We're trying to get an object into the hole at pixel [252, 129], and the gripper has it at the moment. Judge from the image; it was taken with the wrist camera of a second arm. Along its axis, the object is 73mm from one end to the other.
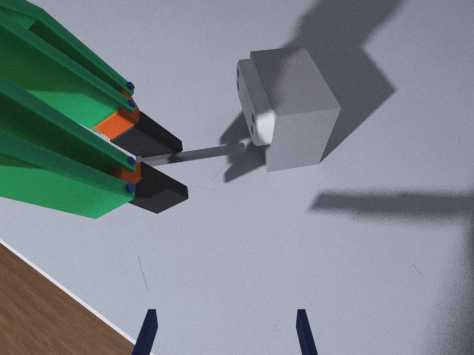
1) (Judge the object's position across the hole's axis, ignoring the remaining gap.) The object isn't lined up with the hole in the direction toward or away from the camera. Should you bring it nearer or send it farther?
Farther
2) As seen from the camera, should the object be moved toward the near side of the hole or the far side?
far
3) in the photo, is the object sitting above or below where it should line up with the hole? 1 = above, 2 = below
2
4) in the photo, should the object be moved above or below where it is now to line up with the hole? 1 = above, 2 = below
1
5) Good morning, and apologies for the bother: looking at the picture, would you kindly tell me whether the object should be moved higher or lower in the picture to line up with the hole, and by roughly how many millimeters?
Higher, by 11.7 mm
